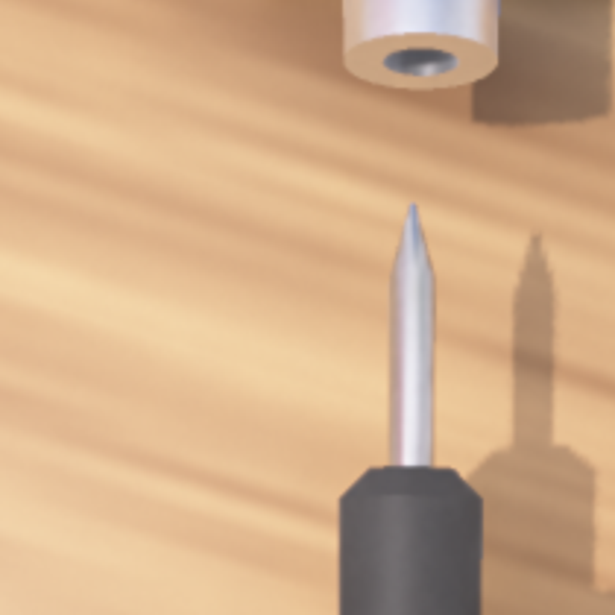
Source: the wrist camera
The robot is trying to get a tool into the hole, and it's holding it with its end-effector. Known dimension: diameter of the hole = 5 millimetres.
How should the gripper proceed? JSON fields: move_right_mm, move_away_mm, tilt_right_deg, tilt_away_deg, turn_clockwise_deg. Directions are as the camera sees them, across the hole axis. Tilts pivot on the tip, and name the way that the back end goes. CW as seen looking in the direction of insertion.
{"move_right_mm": 0.5, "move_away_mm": 0.6, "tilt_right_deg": 0, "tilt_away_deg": 0, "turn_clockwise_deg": 0}
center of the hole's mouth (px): (420, 62)
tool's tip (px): (412, 204)
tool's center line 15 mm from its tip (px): (411, 433)
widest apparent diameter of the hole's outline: 75 px
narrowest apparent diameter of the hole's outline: 28 px
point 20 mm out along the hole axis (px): (419, 372)
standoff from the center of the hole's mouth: 9.1 mm
